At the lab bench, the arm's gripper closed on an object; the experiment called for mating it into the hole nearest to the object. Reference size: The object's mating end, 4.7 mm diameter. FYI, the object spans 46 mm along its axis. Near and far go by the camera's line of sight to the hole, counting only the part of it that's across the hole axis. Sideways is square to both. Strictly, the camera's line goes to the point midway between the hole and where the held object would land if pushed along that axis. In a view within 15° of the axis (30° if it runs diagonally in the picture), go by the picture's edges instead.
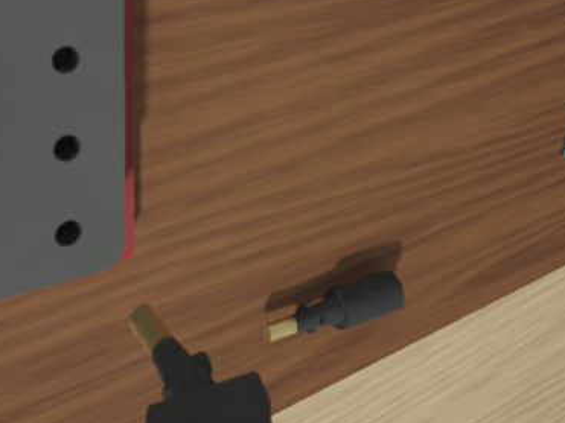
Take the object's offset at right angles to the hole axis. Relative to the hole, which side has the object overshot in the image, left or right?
Right
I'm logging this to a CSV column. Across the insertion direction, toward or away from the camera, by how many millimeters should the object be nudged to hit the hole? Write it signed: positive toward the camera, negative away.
-1.7
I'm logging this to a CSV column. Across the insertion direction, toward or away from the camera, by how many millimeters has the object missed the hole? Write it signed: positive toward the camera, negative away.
1.7
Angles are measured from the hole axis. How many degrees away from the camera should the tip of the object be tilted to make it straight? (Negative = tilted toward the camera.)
7.2°
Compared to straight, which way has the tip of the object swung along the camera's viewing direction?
Toward the camera
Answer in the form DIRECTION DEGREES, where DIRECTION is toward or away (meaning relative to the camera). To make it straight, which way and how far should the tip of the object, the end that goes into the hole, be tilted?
away 7.2
